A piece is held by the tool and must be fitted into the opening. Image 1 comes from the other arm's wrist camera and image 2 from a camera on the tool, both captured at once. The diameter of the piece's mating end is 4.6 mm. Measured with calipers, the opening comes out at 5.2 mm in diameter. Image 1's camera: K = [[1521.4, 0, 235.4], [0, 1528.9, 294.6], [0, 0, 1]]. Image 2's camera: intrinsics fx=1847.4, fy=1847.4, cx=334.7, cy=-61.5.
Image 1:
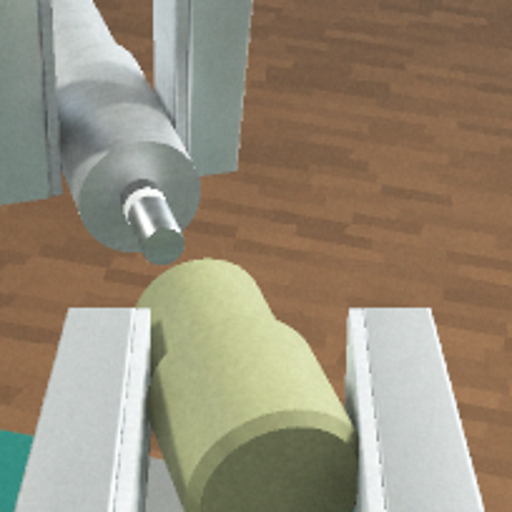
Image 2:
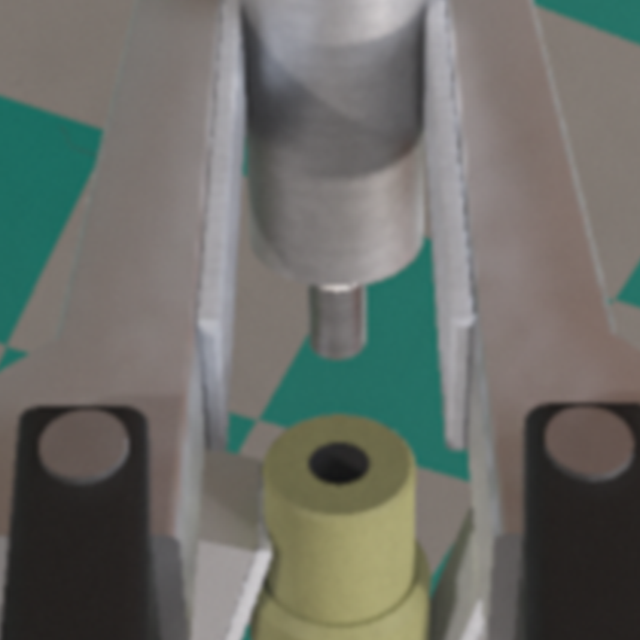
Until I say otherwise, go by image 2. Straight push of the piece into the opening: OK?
Yes. It's lined up and straight, so guide it straight in.
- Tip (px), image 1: (164, 246)
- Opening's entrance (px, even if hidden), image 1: (196, 314)
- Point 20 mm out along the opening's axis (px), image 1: (149, 212)
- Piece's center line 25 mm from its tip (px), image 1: (112, 138)
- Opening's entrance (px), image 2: (339, 463)
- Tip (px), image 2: (337, 341)
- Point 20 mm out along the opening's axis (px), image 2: (338, 269)
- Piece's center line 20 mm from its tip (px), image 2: (334, 131)
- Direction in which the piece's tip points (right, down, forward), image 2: [0.01, 0.90, 0.44]
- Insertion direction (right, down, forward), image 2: [0.00, 0.90, 0.45]
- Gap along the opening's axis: 12.8 mm
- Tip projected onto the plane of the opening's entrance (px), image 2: (337, 463)
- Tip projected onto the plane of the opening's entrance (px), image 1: (195, 314)
